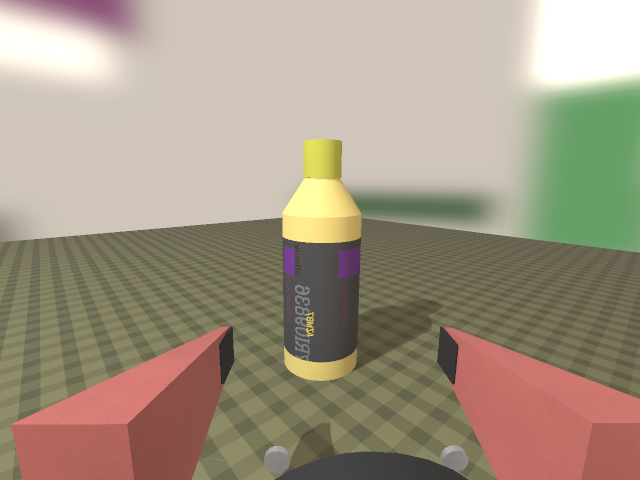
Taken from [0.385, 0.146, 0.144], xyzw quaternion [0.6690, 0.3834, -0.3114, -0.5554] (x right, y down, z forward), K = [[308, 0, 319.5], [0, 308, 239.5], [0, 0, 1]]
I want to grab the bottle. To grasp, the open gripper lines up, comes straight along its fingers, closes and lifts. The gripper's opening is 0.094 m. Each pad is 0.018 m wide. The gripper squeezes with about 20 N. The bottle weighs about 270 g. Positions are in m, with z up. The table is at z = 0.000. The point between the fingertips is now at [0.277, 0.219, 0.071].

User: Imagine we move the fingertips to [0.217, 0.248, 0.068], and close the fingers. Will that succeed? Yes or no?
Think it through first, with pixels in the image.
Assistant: Open fingertips: [252, 296] and [391, 296]
Their height above the table: 0.068 m
Way in: clear.
Between the pads: nothing. They close 0.006 m short of it.
Answer: No

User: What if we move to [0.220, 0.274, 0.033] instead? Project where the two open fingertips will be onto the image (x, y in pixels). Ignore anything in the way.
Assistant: [289, 337] and [418, 337]

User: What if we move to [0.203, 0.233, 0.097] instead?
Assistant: [222, 251] and [362, 252]

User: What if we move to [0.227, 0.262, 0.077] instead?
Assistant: [276, 284] and [418, 285]

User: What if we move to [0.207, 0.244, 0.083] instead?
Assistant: [240, 271] and [377, 272]
